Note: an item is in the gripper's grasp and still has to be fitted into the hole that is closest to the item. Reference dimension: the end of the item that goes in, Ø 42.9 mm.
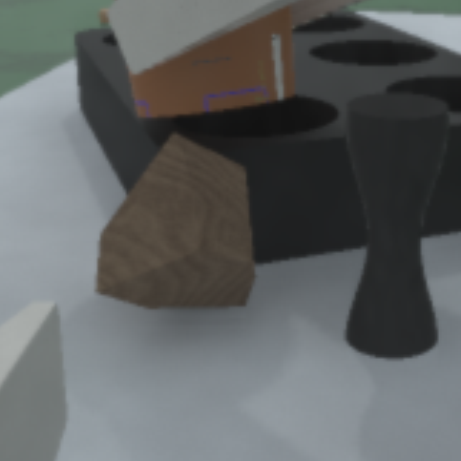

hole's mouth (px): [255, 113]
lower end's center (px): [216, 103]
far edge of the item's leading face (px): [218, 97]
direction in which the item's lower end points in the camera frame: [0.11, 0.96, 0.24]
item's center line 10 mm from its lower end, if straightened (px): [215, 67]
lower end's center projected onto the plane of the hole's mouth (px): [217, 123]
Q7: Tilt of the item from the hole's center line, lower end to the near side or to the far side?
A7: near side
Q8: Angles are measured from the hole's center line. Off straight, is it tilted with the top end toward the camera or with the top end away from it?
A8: Top away
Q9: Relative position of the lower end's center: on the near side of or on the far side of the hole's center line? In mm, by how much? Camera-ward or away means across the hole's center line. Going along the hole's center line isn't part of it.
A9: Unclear from this view: somewhere between 15 mm to the near side and 2 mm to the near side. I'd look again from closer, or from another side.
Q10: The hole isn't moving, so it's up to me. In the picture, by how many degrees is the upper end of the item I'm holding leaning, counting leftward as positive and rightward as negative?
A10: 6°
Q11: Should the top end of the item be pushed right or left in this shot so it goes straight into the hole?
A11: Right.
